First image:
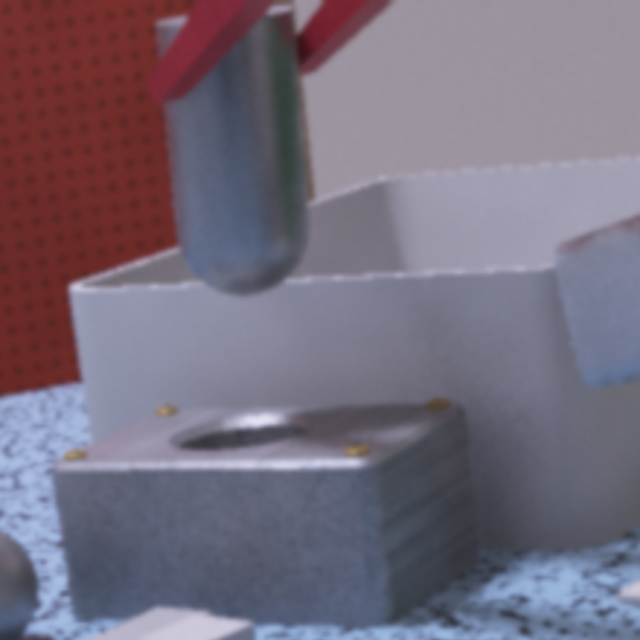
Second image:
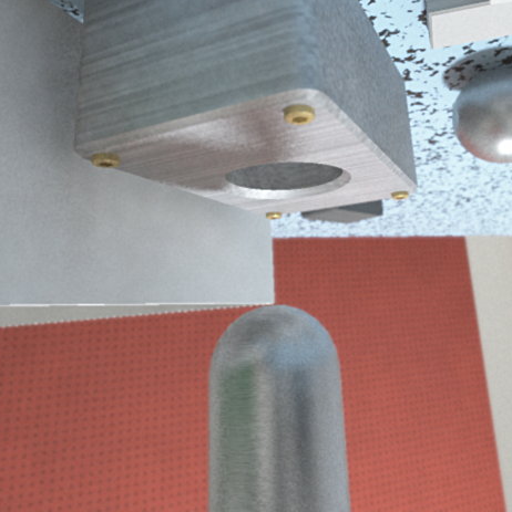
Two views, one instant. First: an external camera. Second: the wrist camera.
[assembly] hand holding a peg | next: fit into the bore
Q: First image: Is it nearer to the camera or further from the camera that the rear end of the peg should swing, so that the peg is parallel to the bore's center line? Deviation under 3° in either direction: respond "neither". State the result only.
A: neither

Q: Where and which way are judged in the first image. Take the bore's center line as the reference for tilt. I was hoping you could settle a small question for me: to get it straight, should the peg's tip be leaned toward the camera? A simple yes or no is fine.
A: Yes

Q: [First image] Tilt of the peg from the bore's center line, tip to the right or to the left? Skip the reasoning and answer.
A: left

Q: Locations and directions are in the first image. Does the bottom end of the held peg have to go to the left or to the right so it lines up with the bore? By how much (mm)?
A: left, 4.9 mm

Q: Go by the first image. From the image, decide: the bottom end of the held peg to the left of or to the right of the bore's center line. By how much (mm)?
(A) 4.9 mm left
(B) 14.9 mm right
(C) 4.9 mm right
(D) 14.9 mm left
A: C
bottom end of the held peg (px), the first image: x=249, y=293
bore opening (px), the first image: x=243, y=432
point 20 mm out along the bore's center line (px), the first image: x=233, y=344
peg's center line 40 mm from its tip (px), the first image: x=233, y=110
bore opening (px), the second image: x=285, y=182
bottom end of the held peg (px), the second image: x=272, y=306
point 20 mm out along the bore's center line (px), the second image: x=289, y=260
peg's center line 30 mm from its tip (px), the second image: x=277, y=448
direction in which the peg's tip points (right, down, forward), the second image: [-0.07, -0.95, 0.31]
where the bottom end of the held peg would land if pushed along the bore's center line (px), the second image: x=267, y=181
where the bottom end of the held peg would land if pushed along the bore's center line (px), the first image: x=264, y=428
